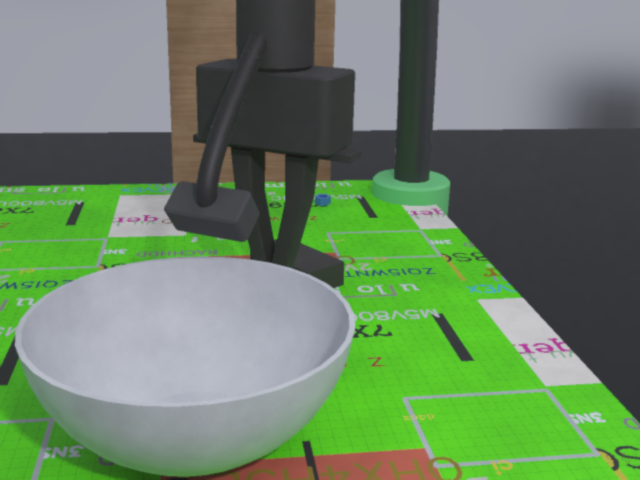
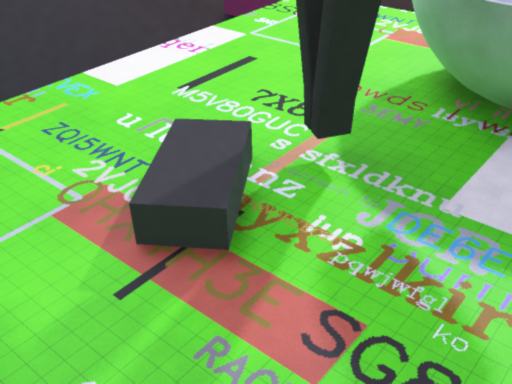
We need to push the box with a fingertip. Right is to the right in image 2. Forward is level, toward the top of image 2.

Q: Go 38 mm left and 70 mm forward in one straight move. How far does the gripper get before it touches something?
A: All the way
